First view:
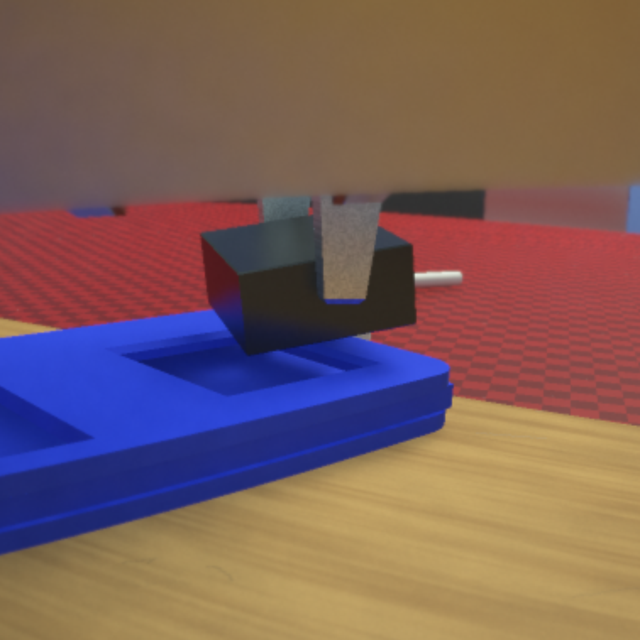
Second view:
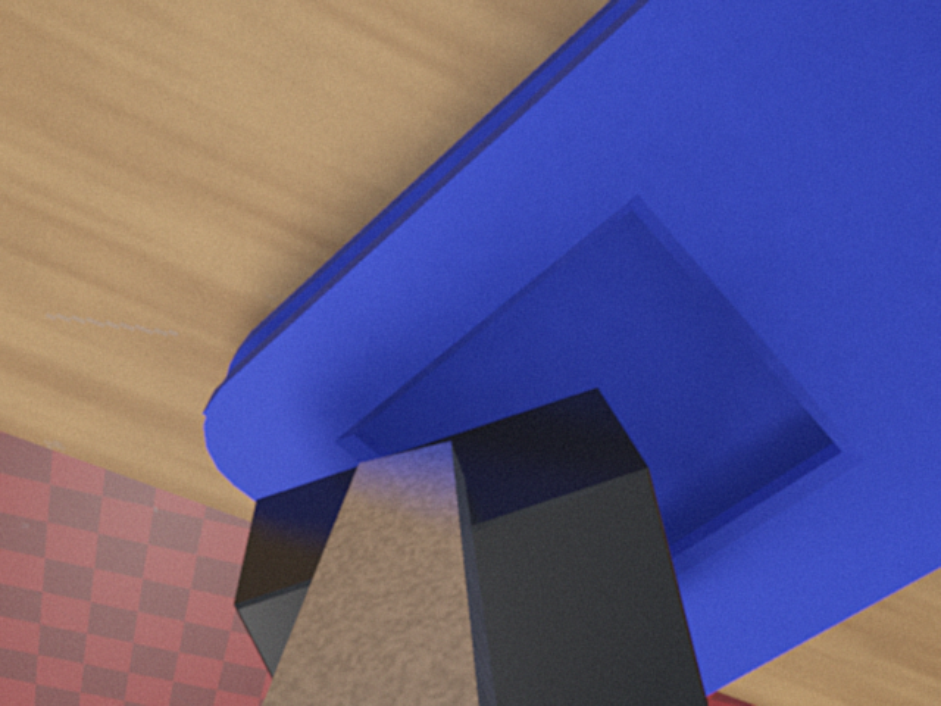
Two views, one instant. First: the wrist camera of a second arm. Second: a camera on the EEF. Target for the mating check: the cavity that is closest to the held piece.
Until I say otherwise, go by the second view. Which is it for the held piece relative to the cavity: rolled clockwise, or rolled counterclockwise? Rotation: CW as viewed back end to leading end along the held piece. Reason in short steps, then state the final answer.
Across its leading end, its midline runs from (323, 630) to (631, 529)
Matched to the cavity, that would run from (363, 678) to (599, 475)
So it's rolled about 26° clockwise
Answer: clockwise

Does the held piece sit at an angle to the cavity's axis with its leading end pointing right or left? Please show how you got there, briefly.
Leading end at (477, 579)
20 mm back along its center line: (497, 673)
If it were straight, that would be at (478, 689)
The difference has a component of 21.3 px right
At about 7.56 px/mm, that's 21.3 / 7.56 = 2.8 mm
Its back end leans asin(2.8 / 20) = 8° that way, so its leading end points left
Answer: left

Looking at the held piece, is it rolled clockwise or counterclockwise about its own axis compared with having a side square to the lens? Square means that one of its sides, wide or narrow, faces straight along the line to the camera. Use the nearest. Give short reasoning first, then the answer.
Across its leading end, its midline runs from (323, 630) to (631, 529)
Square to the camera, that would run from (317, 615) to (634, 545)
So it's rolled about 7° counterclockwise
Answer: counterclockwise

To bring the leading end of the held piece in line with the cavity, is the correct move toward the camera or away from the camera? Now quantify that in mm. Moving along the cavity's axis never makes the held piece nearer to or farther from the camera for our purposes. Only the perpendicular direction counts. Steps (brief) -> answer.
The second view: leading end at (477, 579), cavity at (601, 451)
The first view: leading end at (306, 313), cavity at (241, 356)
Let g be the gap along the axis, d the offset away from the second view's camera, and s the offset to the right in the second view
s ≈ -20.7 mm
In the second view it looks 15.5 mm out along the axis: 0.6 g + 0.79 d + 0.1 s = 15.5
In the first view it looks 13.5 mm out along the axis: 0.97 g + 0.25 d - 0.02 s = 13.5
Solving: g = 9.6 mm, d = 14.9 mm
Answer: 14.9 mm toward

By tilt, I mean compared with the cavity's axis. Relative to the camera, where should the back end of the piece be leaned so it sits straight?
Away from the camera

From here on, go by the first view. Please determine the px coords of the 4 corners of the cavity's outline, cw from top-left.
(112, 349), (251, 327), (372, 362), (228, 393)

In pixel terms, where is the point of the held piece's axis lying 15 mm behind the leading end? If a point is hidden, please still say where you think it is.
(302, 266)

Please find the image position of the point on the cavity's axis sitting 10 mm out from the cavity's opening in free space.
(242, 322)

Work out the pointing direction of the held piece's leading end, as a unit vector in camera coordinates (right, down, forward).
[0.13, 0.94, 0.31]

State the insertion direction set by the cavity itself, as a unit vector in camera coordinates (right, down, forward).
[-0.01, 0.98, 0.20]

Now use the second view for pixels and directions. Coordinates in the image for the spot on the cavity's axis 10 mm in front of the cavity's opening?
(610, 492)

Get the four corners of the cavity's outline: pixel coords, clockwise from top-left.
(352, 442), (634, 214), (847, 459), (576, 628)

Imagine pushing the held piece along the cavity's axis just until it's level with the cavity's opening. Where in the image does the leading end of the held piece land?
(477, 536)

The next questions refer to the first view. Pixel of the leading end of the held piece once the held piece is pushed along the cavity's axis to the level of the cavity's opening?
(305, 344)
